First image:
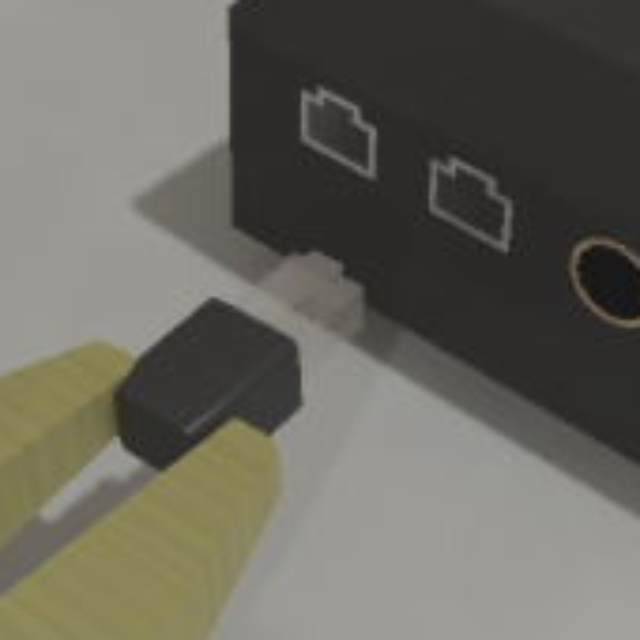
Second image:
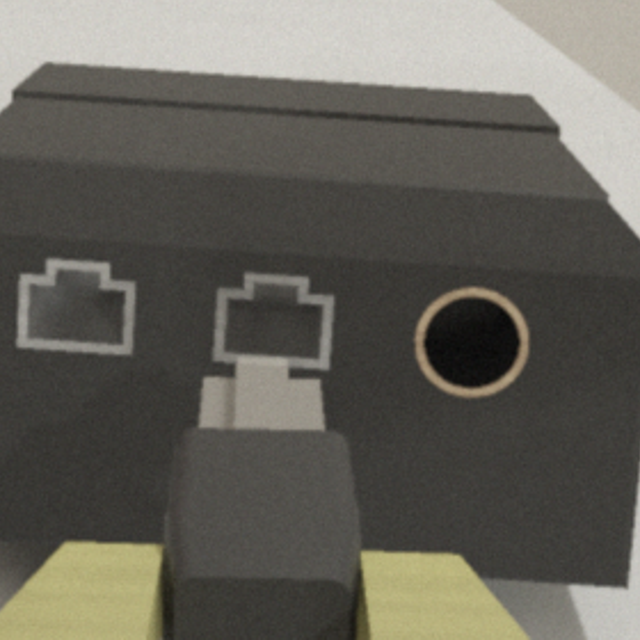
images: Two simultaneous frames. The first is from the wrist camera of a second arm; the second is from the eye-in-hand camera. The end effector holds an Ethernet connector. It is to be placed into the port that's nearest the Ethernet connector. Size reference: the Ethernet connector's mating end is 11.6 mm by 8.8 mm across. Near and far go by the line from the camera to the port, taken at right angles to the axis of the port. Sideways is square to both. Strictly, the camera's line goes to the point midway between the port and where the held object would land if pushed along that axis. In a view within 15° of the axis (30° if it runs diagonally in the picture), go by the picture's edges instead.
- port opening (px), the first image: (469, 205)
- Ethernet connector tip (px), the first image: (330, 287)
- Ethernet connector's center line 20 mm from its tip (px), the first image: (232, 373)
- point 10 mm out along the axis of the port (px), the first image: (426, 239)
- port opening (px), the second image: (273, 328)
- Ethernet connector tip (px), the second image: (260, 408)
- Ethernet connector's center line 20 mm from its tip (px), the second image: (261, 525)
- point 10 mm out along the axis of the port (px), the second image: (271, 362)
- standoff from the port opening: 30.1 mm
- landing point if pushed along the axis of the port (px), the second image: (268, 297)
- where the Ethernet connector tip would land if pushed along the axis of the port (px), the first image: (467, 181)

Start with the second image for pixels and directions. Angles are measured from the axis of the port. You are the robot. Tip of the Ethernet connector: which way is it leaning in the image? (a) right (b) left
b

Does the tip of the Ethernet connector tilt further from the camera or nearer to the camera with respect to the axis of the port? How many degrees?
2.2° nearer

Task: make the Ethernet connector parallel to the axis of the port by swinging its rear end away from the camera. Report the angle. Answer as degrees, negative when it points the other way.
-2.2

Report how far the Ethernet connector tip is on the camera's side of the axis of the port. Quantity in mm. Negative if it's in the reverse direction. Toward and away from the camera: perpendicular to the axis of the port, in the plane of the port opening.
4.0
